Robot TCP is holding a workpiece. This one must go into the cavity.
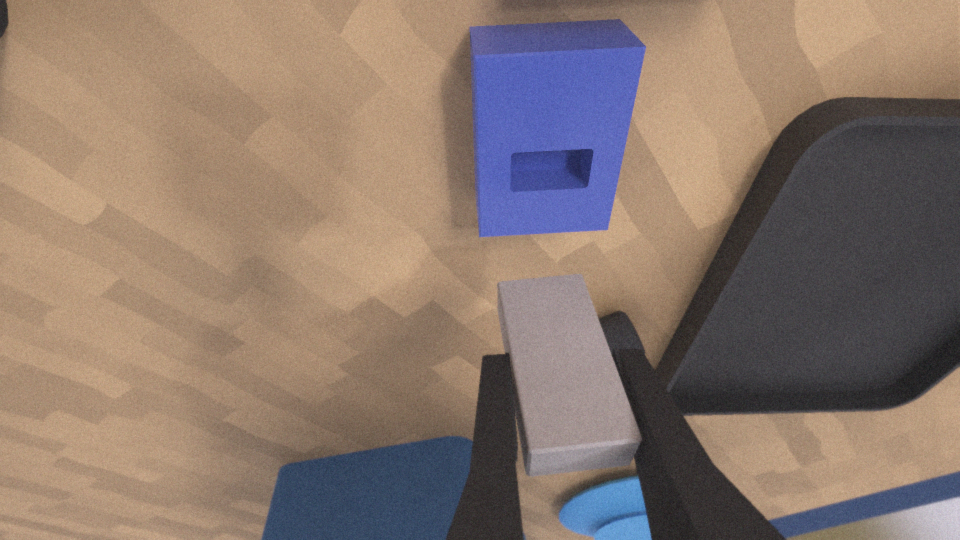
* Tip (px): (538, 291)
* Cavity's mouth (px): (550, 171)
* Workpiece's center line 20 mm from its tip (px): (556, 361)
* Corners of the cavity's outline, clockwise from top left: (511, 152), (594, 148), (587, 188), (510, 192)
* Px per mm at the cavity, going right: 4.0
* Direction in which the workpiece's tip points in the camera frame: [-0.10, -0.70, 0.71]
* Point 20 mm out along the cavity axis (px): (565, 218)
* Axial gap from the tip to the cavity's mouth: 26.1 mm
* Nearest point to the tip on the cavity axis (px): (571, 235)
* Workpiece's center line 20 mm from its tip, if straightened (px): (552, 360)
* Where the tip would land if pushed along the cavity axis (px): (524, 224)
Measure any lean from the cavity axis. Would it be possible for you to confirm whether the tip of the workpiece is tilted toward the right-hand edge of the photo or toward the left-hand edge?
It is tilted toward the left-hand edge.
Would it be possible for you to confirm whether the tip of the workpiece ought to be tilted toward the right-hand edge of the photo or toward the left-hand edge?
It ought to be tilted toward the right-hand edge.
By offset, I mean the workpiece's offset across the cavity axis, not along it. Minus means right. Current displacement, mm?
10.3 mm
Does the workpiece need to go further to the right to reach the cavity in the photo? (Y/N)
Y
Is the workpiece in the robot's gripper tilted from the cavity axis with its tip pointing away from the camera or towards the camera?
Towards
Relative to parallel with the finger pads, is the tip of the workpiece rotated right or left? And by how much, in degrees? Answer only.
4.4° left
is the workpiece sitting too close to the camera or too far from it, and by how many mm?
too far from the camera, 14.7 mm
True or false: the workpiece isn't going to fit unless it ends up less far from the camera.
True
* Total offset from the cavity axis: 17.9 mm
